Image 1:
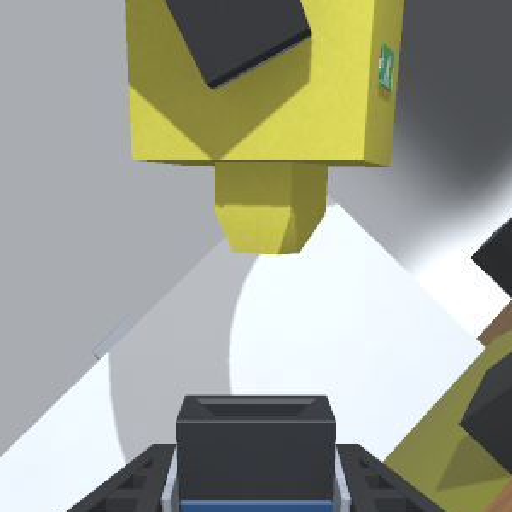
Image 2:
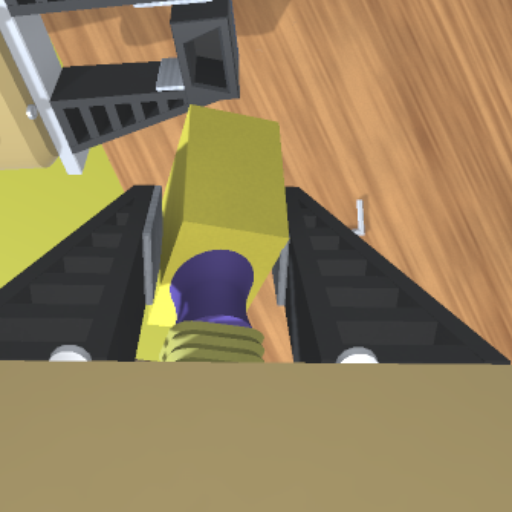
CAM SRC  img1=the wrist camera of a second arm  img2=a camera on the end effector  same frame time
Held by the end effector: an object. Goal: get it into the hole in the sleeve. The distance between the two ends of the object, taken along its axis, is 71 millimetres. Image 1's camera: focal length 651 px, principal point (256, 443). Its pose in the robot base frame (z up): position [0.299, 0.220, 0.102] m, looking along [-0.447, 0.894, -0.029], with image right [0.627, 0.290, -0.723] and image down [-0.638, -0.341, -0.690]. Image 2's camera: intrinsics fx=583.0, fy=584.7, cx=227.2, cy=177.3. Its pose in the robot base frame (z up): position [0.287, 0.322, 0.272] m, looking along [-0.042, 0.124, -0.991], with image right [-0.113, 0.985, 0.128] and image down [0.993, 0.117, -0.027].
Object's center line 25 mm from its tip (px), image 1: (264, 94)
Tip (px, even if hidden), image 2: (214, 130)

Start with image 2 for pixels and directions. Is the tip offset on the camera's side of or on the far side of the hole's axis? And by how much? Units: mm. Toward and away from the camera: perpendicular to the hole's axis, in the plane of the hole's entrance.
0 mm

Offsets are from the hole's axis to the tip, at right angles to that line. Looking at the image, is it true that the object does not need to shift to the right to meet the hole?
Yes
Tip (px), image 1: (260, 252)
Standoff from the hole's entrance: 28 mm

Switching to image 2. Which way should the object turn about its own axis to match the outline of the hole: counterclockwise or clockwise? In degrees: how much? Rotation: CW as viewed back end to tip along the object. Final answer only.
Counterclockwise, 22 deg

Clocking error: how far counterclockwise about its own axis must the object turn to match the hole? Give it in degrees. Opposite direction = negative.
22
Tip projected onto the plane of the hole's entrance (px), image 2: (215, 65)
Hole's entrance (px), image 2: (206, 63)

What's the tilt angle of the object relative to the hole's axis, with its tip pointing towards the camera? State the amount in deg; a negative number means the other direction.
1

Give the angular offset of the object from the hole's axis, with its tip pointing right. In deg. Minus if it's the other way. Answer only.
0
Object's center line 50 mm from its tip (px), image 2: (210, 302)
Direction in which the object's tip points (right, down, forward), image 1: [-0.02, 0.93, 0.36]
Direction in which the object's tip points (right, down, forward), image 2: [0.00, -0.75, 0.67]
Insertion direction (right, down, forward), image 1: [0.00, 0.93, 0.36]
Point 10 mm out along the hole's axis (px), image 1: (256, 355)
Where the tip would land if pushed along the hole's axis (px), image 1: (260, 403)
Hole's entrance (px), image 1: (256, 407)
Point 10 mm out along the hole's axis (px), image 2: (205, 85)

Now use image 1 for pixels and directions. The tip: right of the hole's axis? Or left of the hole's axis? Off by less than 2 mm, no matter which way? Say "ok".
ok

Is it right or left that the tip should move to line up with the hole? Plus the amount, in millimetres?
Left, 1 mm
